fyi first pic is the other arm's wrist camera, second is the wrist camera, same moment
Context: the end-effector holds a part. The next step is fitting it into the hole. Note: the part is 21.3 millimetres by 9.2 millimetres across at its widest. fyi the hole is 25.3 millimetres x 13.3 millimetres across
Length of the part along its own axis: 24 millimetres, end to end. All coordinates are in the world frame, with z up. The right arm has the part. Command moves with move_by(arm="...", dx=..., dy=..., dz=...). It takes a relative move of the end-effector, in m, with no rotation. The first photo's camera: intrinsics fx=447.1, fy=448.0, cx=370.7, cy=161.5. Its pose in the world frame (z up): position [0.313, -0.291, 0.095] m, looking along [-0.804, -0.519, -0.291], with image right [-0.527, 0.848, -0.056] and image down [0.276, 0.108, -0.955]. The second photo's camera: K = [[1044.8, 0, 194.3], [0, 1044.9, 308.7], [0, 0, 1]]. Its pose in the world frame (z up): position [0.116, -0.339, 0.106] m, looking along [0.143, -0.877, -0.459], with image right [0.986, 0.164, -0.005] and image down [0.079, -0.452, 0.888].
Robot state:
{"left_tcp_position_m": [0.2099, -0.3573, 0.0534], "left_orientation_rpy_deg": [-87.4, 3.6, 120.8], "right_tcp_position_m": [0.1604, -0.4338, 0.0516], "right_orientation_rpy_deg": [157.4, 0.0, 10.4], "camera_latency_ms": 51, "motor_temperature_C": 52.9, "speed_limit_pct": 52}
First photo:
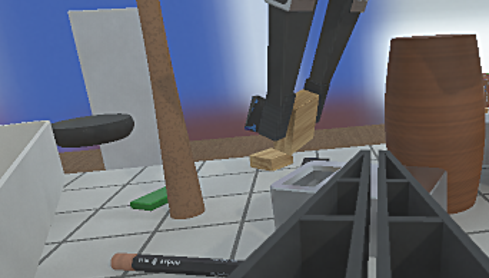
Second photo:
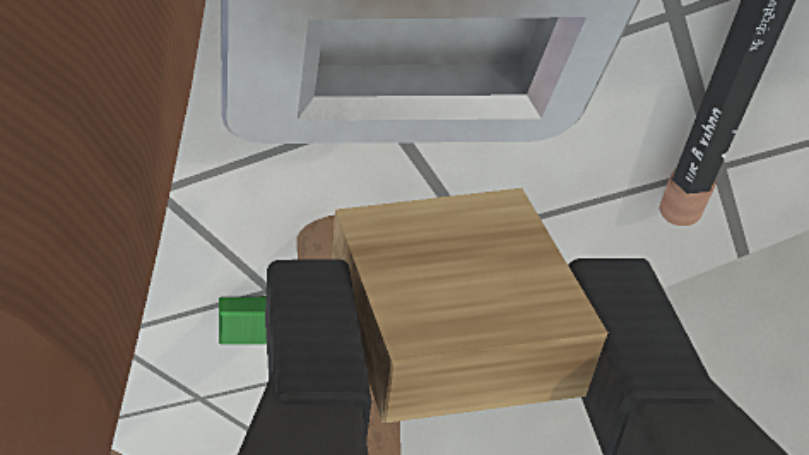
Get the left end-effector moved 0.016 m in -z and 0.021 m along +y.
move_by(arm="left", dx=0.0000, dy=0.0210, dz=-0.0160)
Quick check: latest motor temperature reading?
52.9 C
